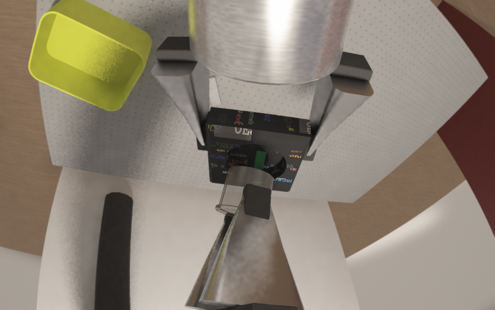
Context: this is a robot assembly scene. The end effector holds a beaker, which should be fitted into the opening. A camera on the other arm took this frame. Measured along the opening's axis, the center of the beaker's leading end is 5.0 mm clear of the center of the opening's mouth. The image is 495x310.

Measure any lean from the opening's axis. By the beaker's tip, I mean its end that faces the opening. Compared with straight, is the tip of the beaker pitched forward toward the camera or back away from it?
The tip is pitched forward toward the camera.

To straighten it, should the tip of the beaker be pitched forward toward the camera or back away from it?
The tip should be pitched back away from the camera.

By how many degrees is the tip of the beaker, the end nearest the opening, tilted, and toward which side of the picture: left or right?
6° to the right

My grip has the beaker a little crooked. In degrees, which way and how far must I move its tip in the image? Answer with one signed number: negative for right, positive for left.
6°

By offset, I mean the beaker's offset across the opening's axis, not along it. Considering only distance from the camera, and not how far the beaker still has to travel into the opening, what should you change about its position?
Move it closer to the camera

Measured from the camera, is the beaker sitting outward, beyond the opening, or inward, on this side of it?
Outward
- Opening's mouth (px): (255, 164)
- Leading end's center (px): (251, 175)
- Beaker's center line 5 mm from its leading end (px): (249, 182)
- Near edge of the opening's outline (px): (257, 144)
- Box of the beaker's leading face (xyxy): [228, 166, 273, 182]
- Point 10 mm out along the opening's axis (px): (253, 178)
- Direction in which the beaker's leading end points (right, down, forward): [0.21, -0.90, 0.37]
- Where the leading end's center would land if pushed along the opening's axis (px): (251, 168)
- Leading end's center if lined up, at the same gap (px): (254, 171)
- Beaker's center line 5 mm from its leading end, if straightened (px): (250, 181)
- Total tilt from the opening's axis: 17°
